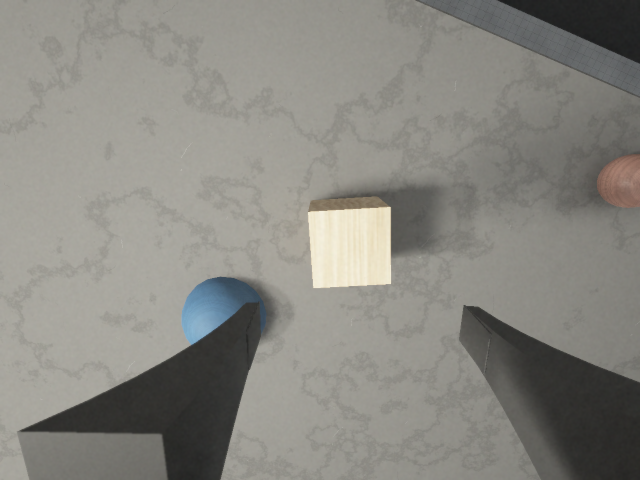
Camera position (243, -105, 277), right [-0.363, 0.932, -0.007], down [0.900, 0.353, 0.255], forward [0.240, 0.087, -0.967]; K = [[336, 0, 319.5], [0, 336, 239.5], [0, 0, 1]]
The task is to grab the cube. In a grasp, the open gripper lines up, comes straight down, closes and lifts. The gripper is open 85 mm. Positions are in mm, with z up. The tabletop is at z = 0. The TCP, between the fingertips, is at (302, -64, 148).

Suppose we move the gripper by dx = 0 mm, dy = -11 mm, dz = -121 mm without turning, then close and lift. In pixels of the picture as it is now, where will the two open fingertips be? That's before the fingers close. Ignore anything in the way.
(274, 237) and (384, 239)

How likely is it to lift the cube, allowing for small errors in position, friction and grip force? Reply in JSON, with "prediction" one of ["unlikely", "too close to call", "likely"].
{"prediction": "too close to call"}
